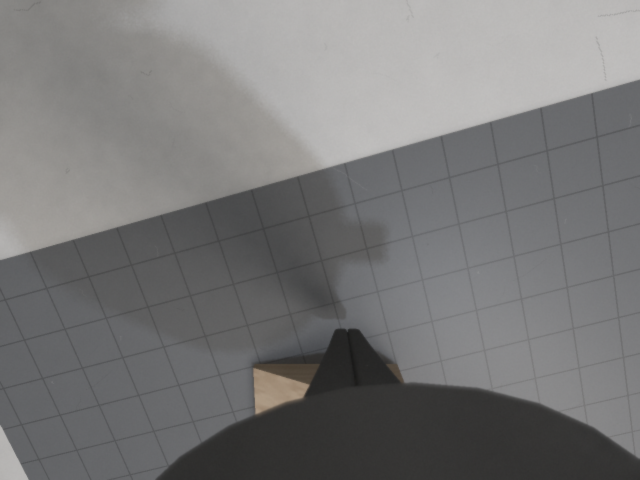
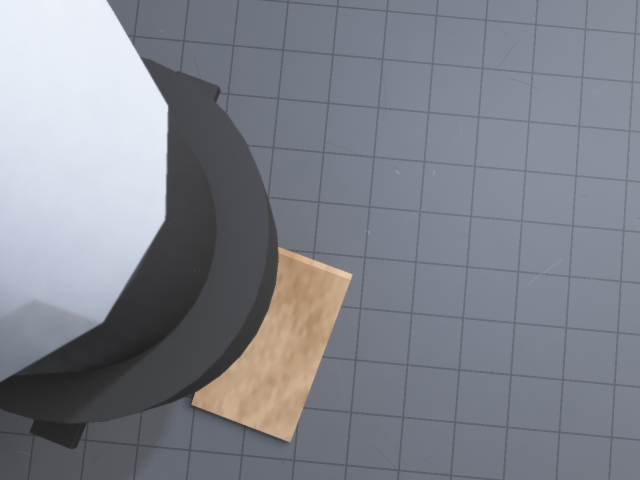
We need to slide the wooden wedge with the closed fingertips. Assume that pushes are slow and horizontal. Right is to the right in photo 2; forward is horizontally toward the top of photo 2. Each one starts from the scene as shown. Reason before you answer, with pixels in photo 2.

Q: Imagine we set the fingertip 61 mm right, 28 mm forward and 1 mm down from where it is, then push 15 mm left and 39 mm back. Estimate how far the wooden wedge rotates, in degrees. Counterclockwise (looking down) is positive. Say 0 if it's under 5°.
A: Center of mass: [278, 319]
Path: [344, 207] to [304, 313]
Looking along the push, its line passes 8 mm left of the center of mass.
Pushing on the left turns it clockwise.
Answer: -17

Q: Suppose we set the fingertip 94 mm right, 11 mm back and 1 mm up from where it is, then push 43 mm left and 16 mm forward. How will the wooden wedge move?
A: Center of mass: [278, 319]
Path: [435, 313] to [315, 268]
Looking along the push, its line passes 22 mm right of the center of mass.
Pushing on the right turns it counterclockwise.
Answer: It slides, and turns counterclockwise by about 20° (seen from above).
